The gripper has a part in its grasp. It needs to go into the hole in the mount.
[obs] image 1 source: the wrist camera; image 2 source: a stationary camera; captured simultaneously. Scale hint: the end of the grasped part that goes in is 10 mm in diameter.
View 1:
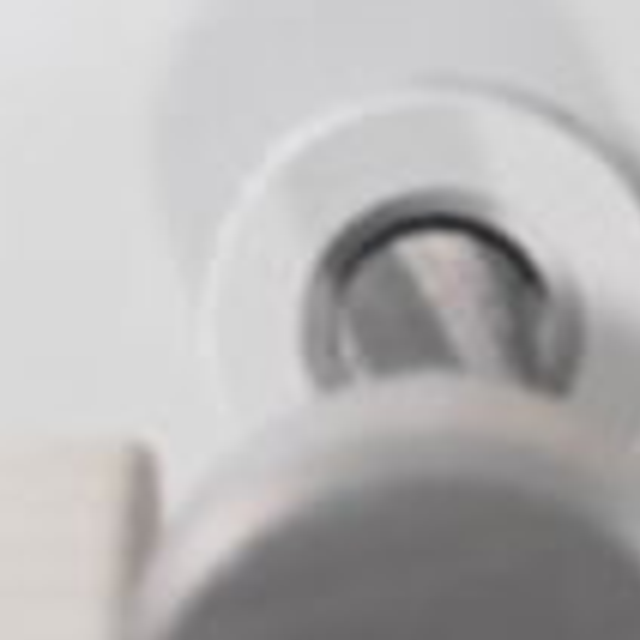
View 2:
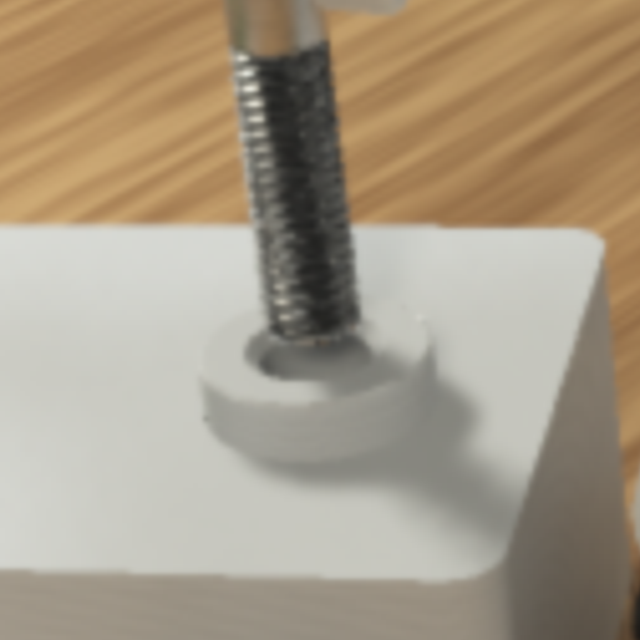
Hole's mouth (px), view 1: [441, 330]
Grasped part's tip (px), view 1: [437, 329]
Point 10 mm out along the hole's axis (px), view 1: [441, 374]
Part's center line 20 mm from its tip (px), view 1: [436, 426]
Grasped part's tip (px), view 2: [313, 324]
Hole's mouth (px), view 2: [314, 346]
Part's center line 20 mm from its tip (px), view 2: [290, 141]
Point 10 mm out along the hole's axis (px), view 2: [304, 256]
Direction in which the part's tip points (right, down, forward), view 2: [0.11, 0.91, 0.39]
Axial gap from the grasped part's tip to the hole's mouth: 2 mm
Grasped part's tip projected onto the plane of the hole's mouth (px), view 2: [315, 343]
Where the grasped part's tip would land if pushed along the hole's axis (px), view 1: [437, 320]

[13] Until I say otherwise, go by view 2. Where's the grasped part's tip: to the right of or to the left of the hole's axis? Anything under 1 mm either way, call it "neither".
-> neither

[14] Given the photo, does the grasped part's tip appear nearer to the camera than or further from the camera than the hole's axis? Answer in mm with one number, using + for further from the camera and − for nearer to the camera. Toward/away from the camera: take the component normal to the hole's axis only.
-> 1
